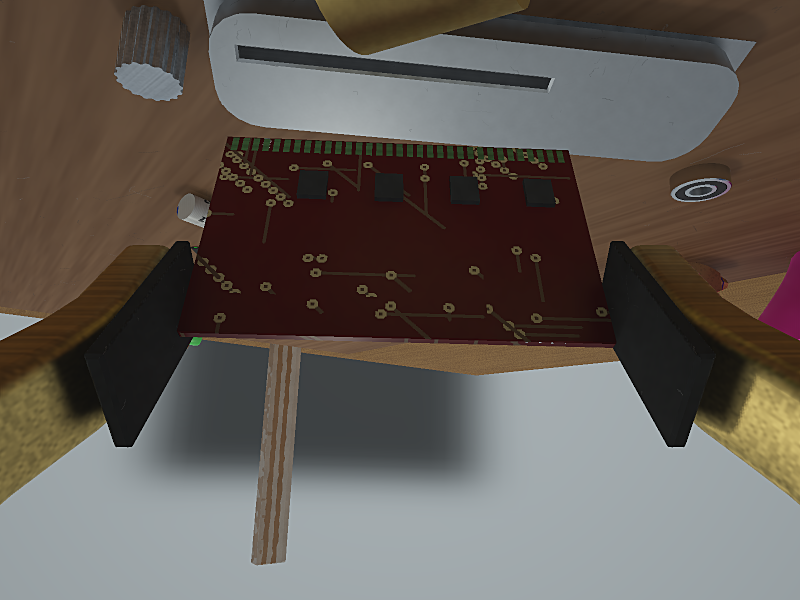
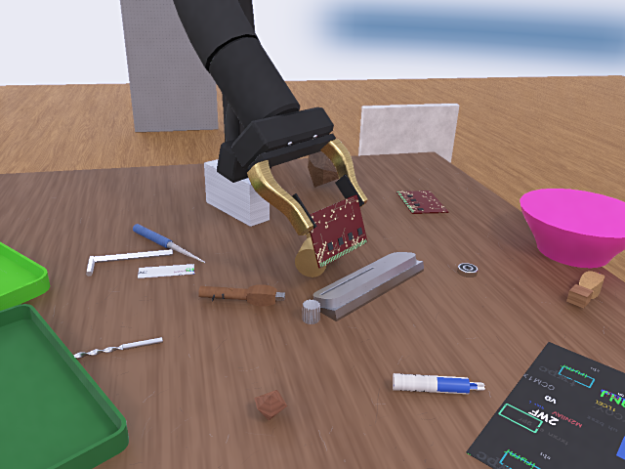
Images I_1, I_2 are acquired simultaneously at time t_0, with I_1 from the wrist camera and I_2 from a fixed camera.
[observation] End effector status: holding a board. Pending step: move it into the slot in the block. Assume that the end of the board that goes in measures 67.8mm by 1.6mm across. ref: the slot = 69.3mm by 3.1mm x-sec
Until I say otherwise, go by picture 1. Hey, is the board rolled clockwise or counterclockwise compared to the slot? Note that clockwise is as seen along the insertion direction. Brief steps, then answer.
Across its leading end, its midline runs from (235, 139) to (560, 152)
Matched to the slot, that would run from (233, 129) to (557, 161)
So it's rolled about 4° counterclockwise
=> Counterclockwise
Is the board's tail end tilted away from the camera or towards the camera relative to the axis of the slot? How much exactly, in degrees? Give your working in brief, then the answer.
Leading end at (400, 146)
30 mm back along its center line: (400, 263)
If it were straight, that would be at (401, 270)
The difference has a component of 6.4 px towards the camera
At about 3.32 px/mm, that's 6.4 / 3.32 = 1.9 mm
Its tail end leans asin(1.9 / 30) = 4° that way, so its leading end points away from the camera
=> Towards, 4°
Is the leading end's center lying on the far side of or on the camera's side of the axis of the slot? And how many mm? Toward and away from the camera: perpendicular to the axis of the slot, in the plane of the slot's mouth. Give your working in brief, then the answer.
Picture 1: leading end at (400, 146), slot at (398, 69)
Picture 2: leading end at (344, 254), slot at (348, 280)
Let g be the gap along the axis, d the offset away from picture 1's camera, and s the offset to the right in picture 1
s ≈ 0.2 mm
In picture 1 it looks 14.1 mm out along the axis: 0.6 g + 0.8 d = 14.1
In picture 2 it looks 22.2 mm out along the axis: 0.95 g - 0.2 d + 0.25 s = 22.2
Solving: g = 23.3 mm, d = 0.1 mm
=> Far side, 0.1 mm
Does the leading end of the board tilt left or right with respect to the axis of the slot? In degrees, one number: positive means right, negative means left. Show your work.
Leading end at (400, 146)
30 mm back along its center line: (400, 263)
If it were straight, that would be at (401, 270)
The difference has a component of 1.0 px left
At about 5.83 px/mm, that's 1.0 / 5.83 = 0.2 mm
Its tail end leans asin(0.2 / 30) = 0° that way
=> 0
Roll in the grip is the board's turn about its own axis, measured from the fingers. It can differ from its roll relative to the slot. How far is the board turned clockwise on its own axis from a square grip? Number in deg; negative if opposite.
3
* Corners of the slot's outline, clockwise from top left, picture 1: (237, 47), (551, 79), (547, 91), (238, 59)
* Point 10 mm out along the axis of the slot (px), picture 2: (346, 269)
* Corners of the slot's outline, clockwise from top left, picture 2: (319, 294), (372, 267), (375, 267), (322, 294)
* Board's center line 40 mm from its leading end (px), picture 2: (334, 210)
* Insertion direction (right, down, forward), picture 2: [0.18, 0.96, 0.23]
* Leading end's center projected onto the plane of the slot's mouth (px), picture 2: (348, 280)
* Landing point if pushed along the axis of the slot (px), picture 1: (399, 70)
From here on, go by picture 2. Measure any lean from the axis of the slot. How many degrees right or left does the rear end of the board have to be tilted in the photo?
3° right.
